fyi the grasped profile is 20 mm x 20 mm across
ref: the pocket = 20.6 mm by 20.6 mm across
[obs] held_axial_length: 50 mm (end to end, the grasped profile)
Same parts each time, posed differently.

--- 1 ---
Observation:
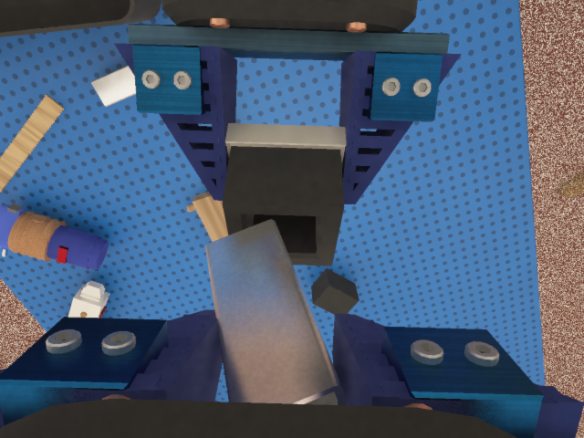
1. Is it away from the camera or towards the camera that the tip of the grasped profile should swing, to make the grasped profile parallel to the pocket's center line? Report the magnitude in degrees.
Towards, 21°
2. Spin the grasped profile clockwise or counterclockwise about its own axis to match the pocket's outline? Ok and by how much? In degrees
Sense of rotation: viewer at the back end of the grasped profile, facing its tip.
Clockwise, 14°
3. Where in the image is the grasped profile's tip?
(250, 257)

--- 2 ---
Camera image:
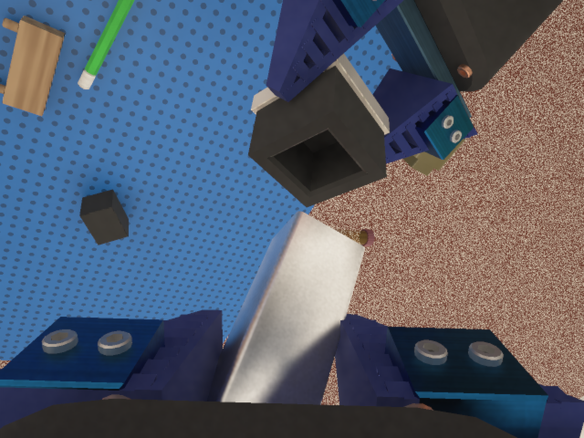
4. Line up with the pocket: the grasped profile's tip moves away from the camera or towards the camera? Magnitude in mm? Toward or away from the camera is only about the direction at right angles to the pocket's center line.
Away, 3 mm
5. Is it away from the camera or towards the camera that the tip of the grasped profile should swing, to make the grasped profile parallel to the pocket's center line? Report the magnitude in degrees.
Towards, 1°
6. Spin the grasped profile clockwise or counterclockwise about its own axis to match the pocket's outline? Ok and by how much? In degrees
Clockwise, 29°
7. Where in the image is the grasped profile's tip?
(315, 244)

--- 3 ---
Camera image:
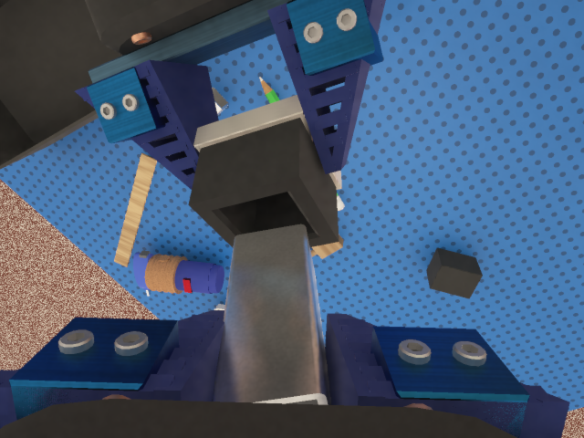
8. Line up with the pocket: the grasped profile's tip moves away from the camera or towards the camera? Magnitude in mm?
Towards, 6 mm
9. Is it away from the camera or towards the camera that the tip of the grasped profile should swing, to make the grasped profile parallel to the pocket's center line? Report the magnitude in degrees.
Towards, 22°
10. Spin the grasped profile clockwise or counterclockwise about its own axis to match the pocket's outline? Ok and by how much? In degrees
Counterclockwise, 13°
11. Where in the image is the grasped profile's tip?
(276, 257)

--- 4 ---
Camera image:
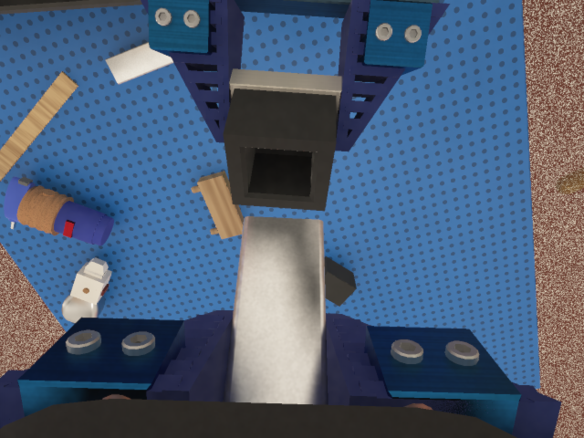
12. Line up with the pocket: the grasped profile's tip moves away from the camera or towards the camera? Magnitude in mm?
Away, 4 mm
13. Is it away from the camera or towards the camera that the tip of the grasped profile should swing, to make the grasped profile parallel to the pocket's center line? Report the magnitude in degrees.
Away, 1°
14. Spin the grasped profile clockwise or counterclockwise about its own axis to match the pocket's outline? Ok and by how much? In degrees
Counterclockwise, 1°
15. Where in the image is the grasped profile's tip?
(282, 239)

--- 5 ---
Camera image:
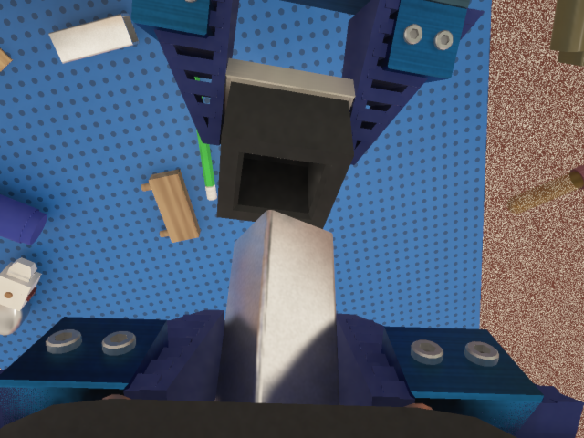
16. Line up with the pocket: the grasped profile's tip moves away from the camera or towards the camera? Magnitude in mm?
Towards, 8 mm
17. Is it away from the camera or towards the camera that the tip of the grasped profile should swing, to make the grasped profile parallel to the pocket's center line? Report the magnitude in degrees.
Away, 2°
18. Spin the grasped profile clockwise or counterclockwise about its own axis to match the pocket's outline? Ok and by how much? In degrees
Counterclockwise, 22°
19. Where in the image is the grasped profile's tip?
(282, 239)

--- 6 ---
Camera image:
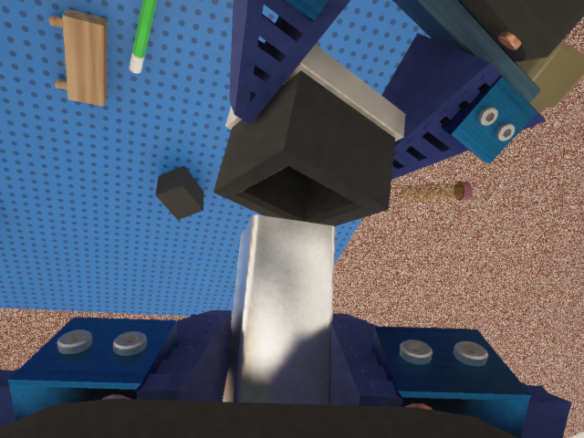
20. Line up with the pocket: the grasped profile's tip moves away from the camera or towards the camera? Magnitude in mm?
Towards, 3 mm
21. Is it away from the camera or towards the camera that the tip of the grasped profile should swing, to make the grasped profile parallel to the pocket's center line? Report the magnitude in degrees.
Away, 5°
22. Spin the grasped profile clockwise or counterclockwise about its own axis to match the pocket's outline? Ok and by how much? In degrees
Clockwise, 21°
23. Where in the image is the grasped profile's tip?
(285, 231)

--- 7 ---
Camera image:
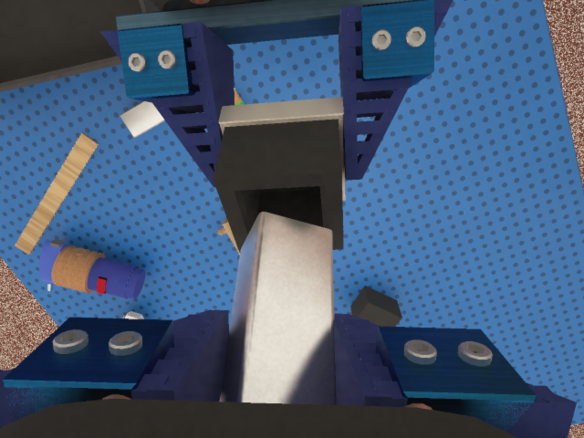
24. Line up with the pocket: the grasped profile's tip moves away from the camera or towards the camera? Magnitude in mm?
Towards, 3 mm
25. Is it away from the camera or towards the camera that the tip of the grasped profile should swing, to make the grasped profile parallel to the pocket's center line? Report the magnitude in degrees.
Away, 2°
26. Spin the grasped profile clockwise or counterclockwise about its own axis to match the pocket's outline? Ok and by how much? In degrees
Counterclockwise, 27°
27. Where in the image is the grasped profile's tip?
(284, 241)

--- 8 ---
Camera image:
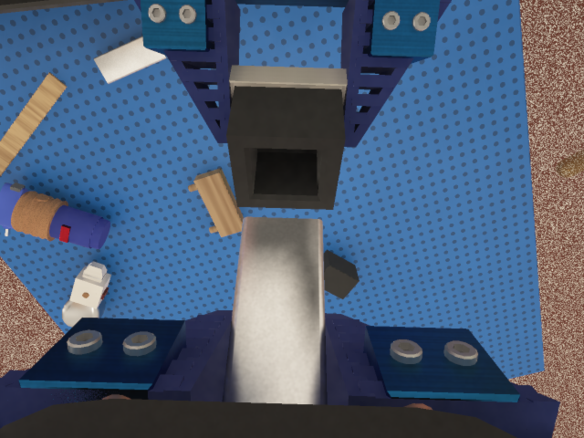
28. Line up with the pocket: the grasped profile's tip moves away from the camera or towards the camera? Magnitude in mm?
0 mm
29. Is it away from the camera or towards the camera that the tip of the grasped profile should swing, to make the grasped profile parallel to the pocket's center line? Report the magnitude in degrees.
0°
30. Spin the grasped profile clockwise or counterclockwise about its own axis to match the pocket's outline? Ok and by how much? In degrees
0°
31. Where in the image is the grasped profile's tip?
(282, 239)
